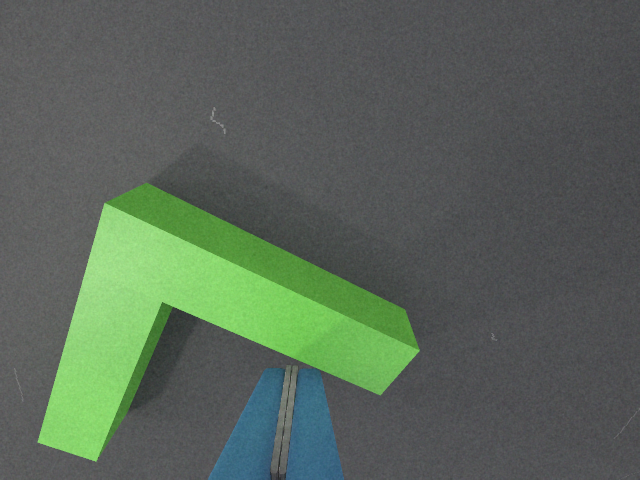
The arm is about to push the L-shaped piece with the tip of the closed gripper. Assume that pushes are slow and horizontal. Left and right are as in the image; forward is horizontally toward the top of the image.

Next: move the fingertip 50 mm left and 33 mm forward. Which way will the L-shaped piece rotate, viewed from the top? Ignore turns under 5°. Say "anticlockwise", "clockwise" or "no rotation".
no rotation
